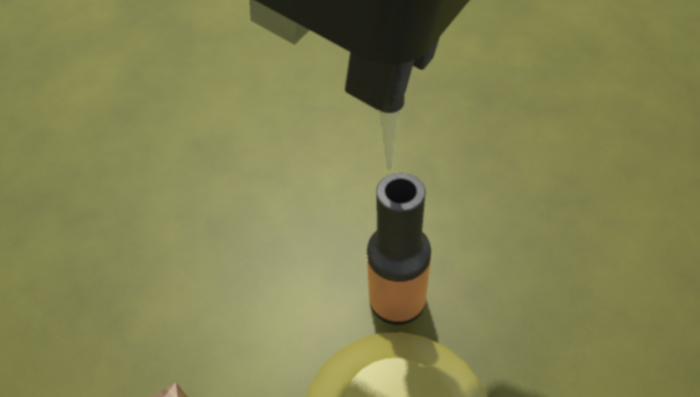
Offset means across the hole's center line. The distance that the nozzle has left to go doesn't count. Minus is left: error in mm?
-4 mm

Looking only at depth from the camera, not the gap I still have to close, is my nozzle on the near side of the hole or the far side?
It's on the far side.

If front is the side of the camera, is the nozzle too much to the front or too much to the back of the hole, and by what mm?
Too much to the back, 4 mm.

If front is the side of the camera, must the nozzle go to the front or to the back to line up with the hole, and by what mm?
To the front, 4 mm.
